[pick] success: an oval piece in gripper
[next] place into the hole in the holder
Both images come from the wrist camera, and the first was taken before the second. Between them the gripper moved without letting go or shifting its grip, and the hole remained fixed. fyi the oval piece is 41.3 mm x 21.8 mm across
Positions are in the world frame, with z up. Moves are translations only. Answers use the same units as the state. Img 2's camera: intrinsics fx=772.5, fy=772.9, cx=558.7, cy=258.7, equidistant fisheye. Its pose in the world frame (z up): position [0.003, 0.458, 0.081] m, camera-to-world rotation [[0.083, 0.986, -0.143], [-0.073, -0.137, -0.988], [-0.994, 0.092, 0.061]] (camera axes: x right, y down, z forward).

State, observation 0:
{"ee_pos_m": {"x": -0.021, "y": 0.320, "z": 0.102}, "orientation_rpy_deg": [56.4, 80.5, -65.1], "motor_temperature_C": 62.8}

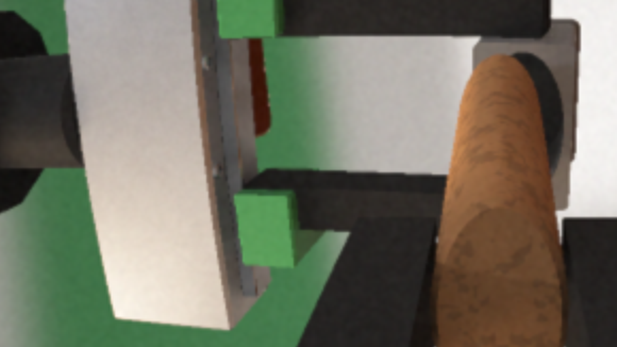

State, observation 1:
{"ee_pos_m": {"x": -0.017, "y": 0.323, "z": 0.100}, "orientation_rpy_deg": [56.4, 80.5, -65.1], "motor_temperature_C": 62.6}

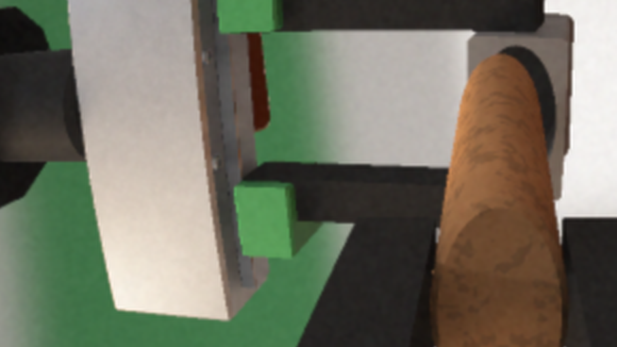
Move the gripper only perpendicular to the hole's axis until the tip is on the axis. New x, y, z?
{"x": -0.016, "y": 0.323, "z": 0.097}

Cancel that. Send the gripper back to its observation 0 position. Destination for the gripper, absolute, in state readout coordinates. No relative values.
{"x": -0.021, "y": 0.320, "z": 0.102}
